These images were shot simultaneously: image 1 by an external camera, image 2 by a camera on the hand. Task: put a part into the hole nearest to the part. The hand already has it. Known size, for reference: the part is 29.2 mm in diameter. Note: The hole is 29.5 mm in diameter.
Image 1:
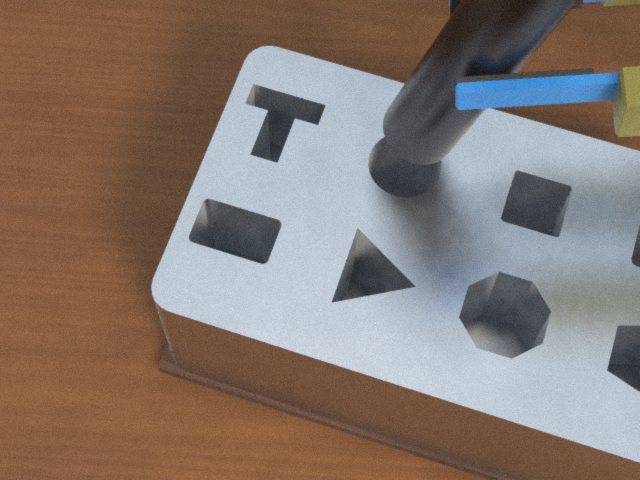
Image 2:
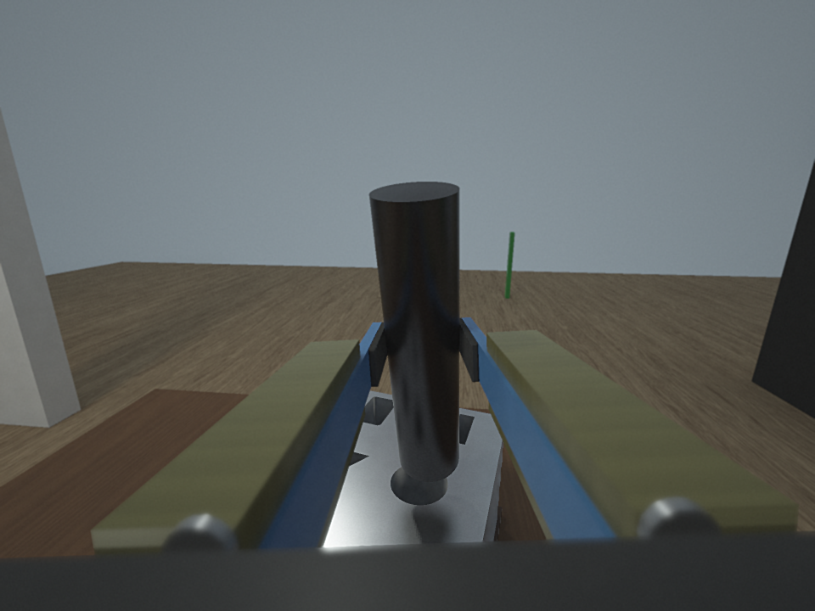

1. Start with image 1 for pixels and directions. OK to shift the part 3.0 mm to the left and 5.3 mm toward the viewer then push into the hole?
No. Tilt the part's tail end 14 deg to the left, pivoting on its tip. Then make that move, and slide it straight in.
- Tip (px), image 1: (418, 130)
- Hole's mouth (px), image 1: (404, 164)
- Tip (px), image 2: (429, 455)
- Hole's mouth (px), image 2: (419, 482)
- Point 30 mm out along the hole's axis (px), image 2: (419, 431)
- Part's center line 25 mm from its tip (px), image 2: (426, 417)
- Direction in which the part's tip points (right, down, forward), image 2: [0.07, 0.87, 0.48]
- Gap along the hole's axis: 19.8 mm
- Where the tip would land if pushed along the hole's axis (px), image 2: (428, 488)
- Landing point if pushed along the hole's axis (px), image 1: (414, 154)
